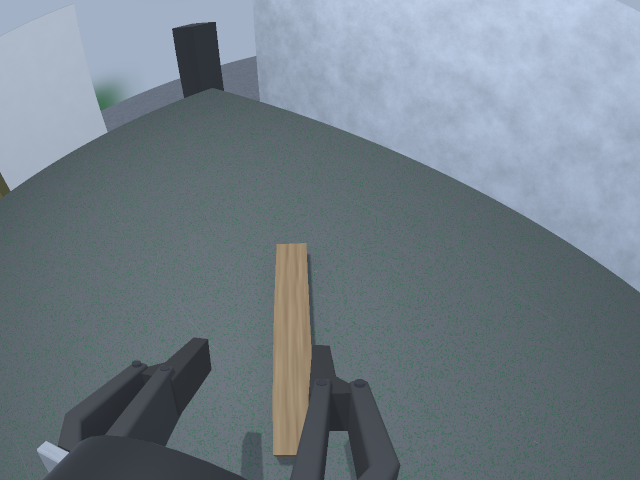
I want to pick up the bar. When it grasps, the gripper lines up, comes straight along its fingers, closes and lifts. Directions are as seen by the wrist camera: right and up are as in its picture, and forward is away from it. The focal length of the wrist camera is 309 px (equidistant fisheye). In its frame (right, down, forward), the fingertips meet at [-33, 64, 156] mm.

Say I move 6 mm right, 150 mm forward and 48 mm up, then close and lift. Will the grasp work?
Yes

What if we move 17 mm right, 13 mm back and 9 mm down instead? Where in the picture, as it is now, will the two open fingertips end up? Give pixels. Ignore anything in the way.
[234, 381] and [345, 386]

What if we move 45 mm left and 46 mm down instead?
[153, 411] and [236, 426]

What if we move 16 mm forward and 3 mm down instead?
[218, 350] and [312, 355]

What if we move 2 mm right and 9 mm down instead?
[214, 370] and [315, 377]
